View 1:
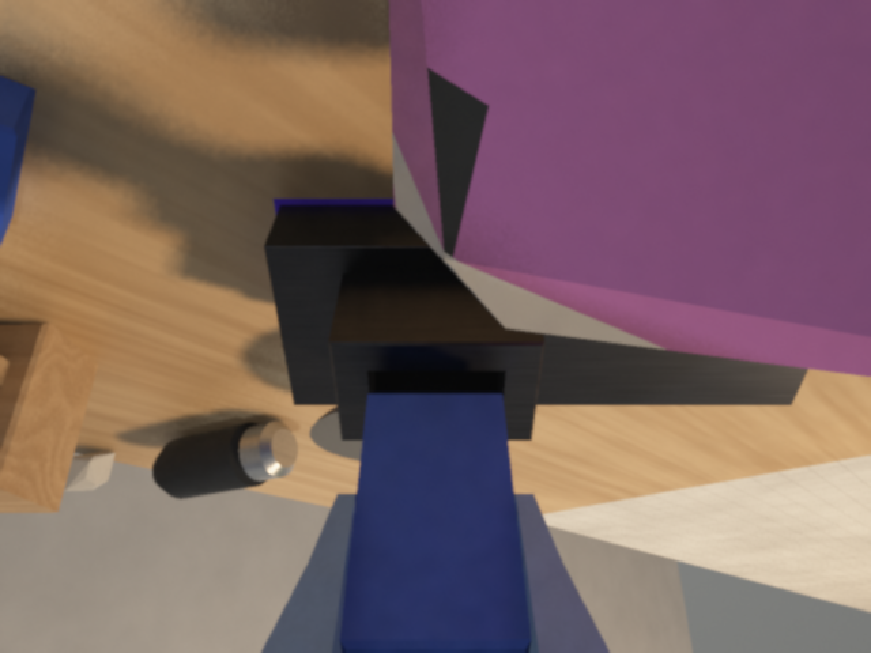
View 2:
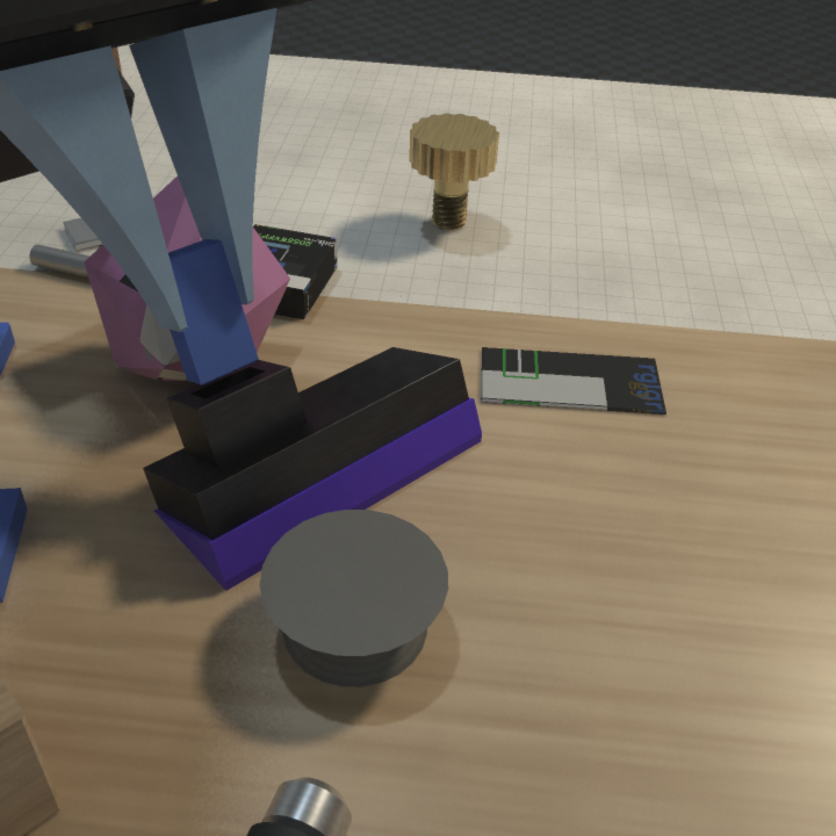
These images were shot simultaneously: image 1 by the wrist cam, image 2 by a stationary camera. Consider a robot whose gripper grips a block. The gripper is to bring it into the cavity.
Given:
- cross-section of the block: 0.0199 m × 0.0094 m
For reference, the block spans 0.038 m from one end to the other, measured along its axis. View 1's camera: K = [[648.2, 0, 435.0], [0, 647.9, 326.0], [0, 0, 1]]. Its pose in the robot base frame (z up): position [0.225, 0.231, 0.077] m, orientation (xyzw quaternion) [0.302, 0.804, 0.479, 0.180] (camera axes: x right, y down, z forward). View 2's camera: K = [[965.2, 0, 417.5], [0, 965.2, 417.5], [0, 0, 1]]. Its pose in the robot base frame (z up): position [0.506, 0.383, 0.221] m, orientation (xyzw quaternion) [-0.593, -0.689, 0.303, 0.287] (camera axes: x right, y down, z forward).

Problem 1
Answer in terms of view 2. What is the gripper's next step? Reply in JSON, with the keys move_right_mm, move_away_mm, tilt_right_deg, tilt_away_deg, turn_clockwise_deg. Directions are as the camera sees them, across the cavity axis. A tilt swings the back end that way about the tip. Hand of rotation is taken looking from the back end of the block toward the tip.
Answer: {"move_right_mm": 0.2, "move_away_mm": 0.1, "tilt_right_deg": 0, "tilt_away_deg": 0, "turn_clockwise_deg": 0}
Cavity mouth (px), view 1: (436, 396)
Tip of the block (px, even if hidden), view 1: (435, 413)
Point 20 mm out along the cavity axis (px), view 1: (436, 501)
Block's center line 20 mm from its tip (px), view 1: (435, 525)
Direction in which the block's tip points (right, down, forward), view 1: [0.00, -0.62, 0.79]
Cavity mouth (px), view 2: (228, 382)
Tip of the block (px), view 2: (223, 371)
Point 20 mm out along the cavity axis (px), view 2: (207, 320)
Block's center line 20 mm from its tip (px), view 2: (202, 308)
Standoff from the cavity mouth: 3.7 mm
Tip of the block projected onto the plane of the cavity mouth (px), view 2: (227, 382)
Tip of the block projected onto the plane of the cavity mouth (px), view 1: (435, 396)

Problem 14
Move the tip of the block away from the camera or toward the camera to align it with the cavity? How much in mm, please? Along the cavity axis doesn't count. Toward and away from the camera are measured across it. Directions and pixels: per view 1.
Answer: 0.0 mm
